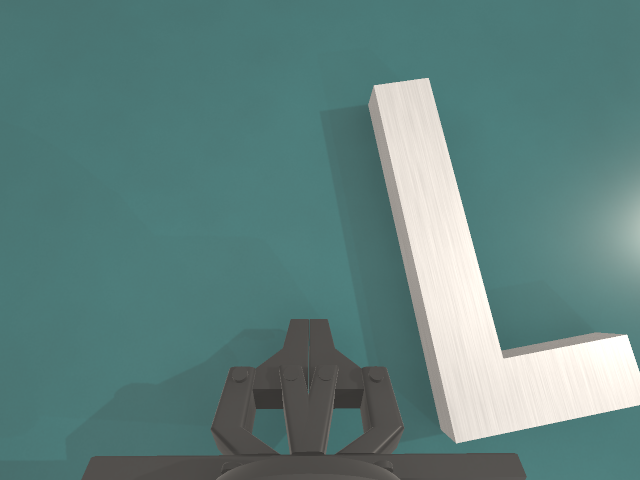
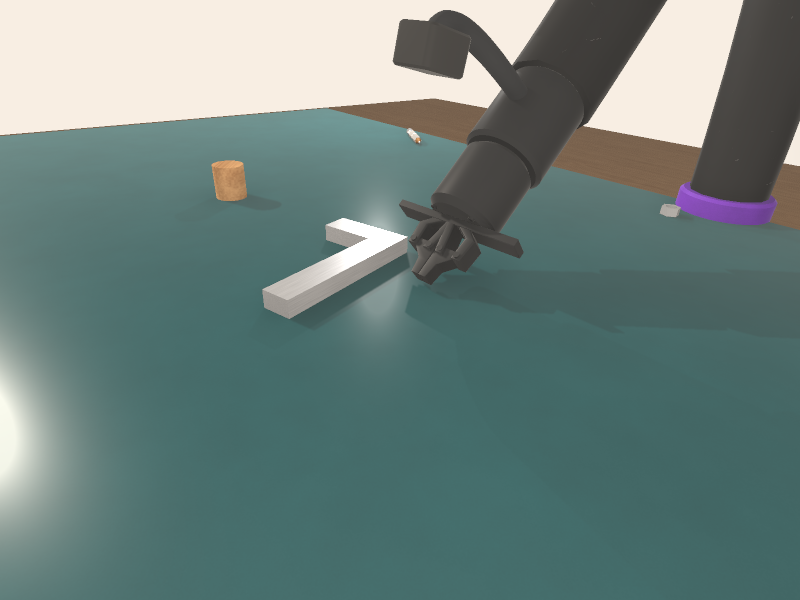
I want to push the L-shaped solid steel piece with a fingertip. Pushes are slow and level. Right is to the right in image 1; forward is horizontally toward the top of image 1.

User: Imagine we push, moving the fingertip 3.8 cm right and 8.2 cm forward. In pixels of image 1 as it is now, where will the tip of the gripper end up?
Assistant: [402, 124]

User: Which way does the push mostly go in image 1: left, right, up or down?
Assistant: up

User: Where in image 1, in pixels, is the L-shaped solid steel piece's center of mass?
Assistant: [465, 277]

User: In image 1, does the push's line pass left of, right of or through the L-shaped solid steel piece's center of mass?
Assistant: Left of it

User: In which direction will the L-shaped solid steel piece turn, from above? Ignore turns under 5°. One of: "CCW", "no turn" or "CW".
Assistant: CW
